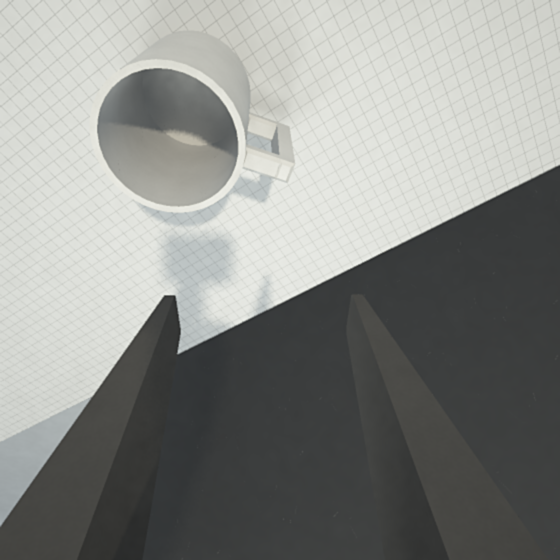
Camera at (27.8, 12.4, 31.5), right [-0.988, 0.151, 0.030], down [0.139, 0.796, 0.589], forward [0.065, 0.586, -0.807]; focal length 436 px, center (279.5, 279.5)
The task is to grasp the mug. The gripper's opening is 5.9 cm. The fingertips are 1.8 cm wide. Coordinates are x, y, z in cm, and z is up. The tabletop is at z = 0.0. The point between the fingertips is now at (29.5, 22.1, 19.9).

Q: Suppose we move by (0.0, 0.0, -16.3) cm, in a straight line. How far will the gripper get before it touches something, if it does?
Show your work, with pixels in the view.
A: Path of the gripper's tip: (264, 312) to (264, 149)
Height above the table: 19.9 cm to 3.7 cm
After 9.9 cm, a finger hits the mug at (209, 203).
Answer: About 9.9 cm

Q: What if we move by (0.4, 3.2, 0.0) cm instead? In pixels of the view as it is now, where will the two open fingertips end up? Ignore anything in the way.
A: (191, 375) and (342, 374)

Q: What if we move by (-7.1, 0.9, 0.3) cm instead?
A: (389, 311) and (558, 311)

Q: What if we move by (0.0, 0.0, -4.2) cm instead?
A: (194, 248) and (333, 248)

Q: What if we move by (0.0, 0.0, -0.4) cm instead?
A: (180, 304) and (346, 304)

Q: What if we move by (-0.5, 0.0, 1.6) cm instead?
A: (187, 343) and (373, 342)

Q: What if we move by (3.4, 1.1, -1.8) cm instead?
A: (109, 314) and (258, 313)

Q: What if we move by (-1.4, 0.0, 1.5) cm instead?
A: (214, 337) and (399, 336)

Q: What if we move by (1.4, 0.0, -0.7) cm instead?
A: (144, 305) and (308, 304)
